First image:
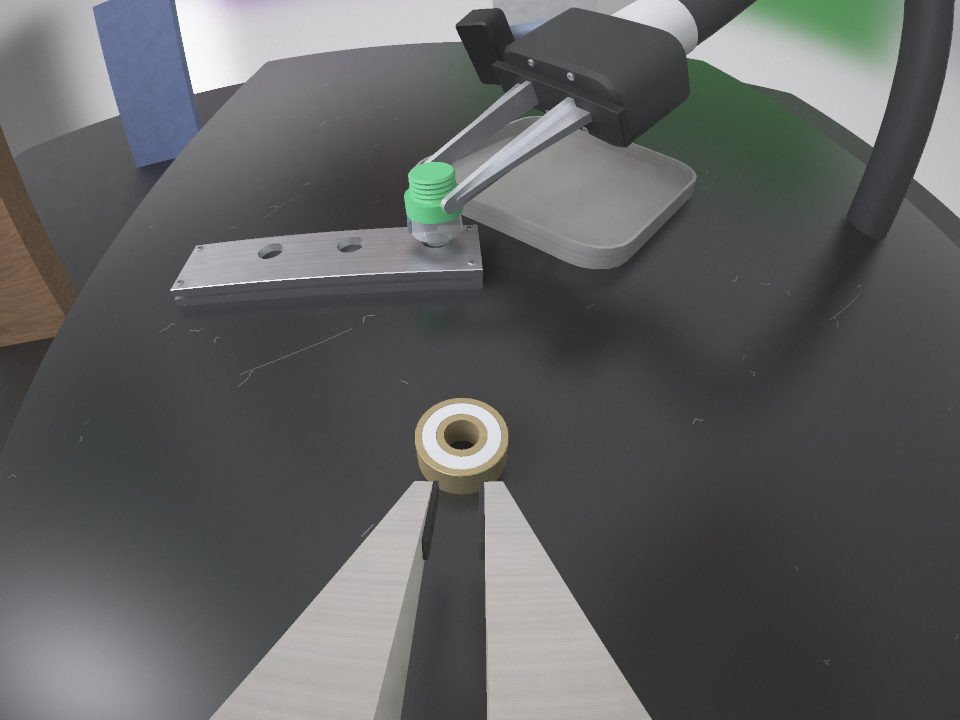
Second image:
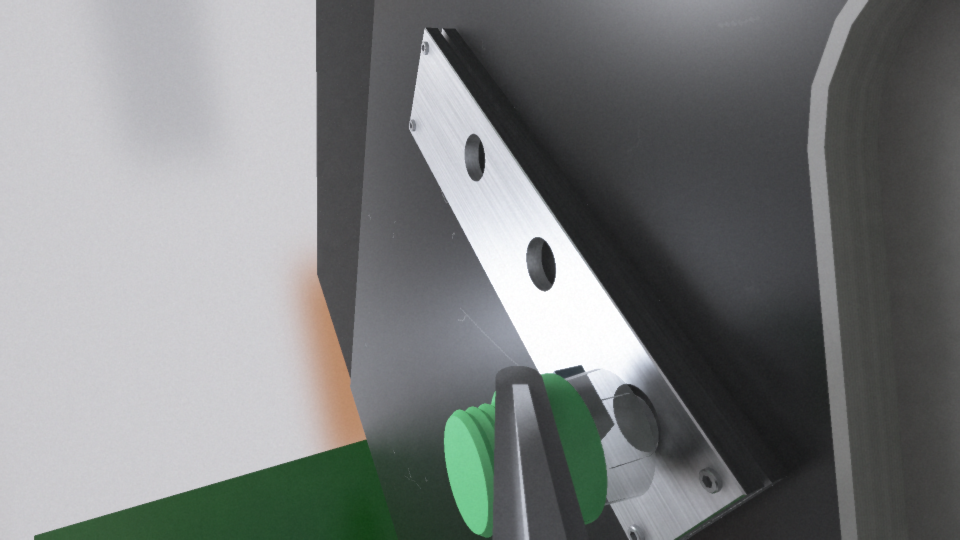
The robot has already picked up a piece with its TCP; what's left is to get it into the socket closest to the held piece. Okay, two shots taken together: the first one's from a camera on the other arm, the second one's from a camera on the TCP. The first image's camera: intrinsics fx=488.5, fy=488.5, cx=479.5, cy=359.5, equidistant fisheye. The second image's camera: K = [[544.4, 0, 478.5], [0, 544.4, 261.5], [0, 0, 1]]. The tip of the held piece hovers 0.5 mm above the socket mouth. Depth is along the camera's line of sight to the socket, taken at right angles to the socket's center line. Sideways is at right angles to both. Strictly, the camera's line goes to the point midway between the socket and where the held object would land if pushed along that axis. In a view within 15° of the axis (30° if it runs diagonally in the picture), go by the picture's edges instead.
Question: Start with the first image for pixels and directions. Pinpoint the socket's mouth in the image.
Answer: (435, 240)
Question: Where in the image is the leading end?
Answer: (438, 239)
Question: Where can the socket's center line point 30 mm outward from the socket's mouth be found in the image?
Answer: (433, 195)
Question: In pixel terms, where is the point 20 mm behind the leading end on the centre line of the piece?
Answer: (435, 210)
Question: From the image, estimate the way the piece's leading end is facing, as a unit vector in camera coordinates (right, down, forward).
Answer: [0.03, 0.67, 0.74]
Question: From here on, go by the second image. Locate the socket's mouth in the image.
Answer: (635, 417)
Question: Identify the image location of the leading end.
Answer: (637, 424)
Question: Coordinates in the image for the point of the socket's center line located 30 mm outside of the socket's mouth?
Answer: (528, 454)
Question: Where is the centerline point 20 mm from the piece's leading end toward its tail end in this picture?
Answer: (566, 444)
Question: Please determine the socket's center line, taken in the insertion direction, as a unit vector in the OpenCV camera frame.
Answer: [0.89, -0.15, 0.42]
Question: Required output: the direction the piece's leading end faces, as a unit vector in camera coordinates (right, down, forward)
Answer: [0.91, -0.11, 0.39]
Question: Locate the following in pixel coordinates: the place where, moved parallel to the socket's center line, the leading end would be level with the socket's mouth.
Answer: (639, 423)
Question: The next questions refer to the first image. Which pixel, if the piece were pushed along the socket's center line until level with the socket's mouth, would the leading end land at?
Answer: (438, 240)
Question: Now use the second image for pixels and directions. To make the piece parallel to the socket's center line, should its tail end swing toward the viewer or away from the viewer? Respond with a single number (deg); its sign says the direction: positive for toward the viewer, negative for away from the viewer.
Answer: 1
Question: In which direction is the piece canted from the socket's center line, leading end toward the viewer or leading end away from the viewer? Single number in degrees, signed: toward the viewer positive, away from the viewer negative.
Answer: 1
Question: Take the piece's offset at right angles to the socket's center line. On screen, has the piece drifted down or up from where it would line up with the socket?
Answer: Down
